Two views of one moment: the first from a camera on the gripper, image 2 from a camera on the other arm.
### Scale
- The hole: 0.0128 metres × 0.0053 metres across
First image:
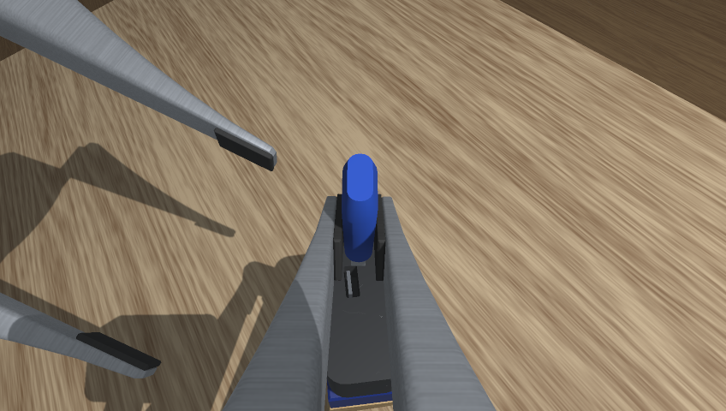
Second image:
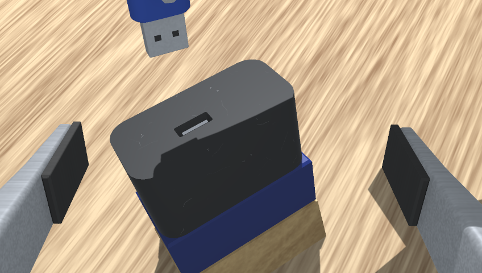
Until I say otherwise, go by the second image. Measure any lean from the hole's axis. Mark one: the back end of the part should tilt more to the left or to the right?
left
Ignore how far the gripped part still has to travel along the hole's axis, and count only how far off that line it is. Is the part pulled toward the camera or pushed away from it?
pushed
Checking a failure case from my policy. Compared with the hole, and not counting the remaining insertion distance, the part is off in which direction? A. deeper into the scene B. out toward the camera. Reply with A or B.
A
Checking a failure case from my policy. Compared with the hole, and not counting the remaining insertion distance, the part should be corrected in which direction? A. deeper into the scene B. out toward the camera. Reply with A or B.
B
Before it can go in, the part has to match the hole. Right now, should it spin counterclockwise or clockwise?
counterclockwise
